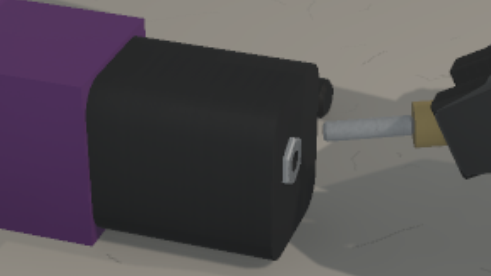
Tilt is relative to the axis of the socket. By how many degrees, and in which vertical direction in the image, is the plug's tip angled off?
13.8° down

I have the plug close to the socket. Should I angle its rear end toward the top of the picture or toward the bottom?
Bottom

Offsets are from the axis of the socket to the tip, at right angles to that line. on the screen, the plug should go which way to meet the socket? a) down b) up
a

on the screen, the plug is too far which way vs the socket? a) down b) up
b

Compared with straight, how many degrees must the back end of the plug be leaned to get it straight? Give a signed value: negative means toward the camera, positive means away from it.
-15.0°

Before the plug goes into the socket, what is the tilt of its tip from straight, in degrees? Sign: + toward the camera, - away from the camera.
+15.0°

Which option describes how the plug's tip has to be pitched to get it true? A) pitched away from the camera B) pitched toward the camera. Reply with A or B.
A
